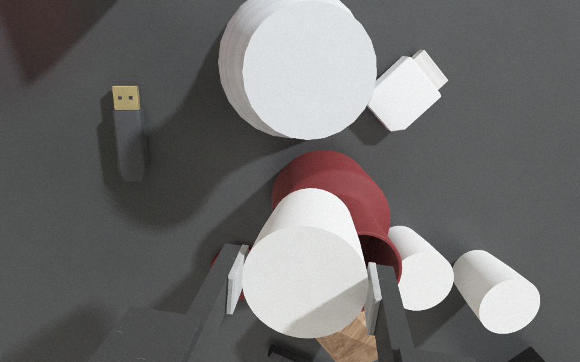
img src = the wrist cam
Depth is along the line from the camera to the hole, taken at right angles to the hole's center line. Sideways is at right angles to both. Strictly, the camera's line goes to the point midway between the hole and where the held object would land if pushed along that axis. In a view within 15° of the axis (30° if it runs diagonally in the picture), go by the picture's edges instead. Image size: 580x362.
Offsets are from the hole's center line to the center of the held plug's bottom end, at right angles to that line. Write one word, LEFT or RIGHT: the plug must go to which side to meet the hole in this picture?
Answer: RIGHT
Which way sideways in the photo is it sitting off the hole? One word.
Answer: left
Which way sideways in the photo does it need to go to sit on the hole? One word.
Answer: right
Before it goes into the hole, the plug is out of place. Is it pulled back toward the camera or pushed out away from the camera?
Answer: Pulled back
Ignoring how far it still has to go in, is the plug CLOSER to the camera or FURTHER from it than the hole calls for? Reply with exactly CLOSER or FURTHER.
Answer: CLOSER
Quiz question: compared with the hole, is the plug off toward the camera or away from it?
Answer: Toward it
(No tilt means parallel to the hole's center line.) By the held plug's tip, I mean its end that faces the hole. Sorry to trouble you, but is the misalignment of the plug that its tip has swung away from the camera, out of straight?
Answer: Yes
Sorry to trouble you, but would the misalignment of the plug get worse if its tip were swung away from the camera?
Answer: Yes
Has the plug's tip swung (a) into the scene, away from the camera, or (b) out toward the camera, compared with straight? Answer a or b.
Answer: a
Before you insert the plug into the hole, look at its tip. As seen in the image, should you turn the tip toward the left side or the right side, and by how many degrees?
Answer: The left side, 10 degrees
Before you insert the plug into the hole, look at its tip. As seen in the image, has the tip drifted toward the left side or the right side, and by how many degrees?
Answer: The right side, 10 degrees
